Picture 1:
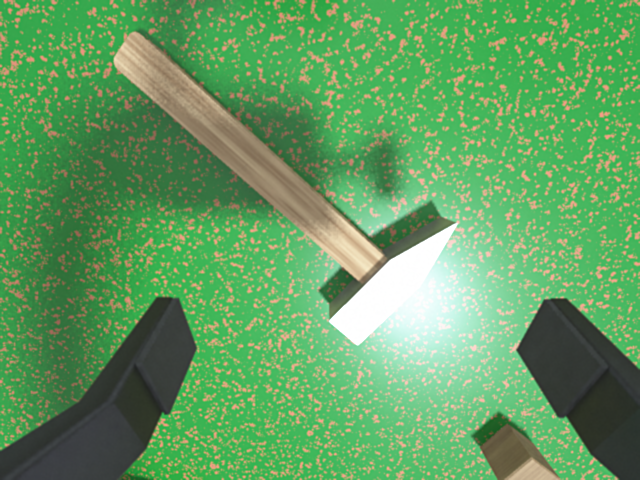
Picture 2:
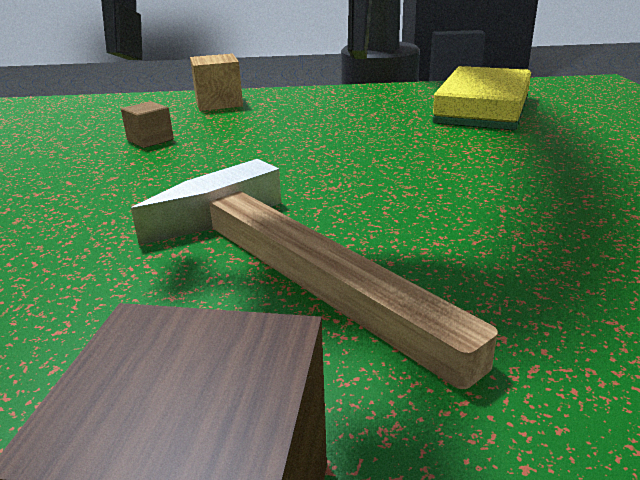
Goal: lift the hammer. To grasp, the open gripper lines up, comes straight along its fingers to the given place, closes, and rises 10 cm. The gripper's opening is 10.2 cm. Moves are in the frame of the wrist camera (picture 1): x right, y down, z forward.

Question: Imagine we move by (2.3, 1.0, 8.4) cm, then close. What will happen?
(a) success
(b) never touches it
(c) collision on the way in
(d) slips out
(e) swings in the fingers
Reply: a

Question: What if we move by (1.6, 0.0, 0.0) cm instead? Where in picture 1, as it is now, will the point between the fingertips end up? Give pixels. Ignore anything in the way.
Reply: (410, 324)

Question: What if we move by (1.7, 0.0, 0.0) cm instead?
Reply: (412, 324)

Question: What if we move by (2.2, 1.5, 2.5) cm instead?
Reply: (406, 345)

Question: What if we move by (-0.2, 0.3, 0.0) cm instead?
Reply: (351, 333)

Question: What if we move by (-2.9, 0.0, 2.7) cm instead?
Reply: (273, 305)

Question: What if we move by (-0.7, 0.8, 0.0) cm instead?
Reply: (333, 350)

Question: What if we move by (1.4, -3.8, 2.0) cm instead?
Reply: (390, 206)

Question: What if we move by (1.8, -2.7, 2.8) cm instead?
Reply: (394, 235)
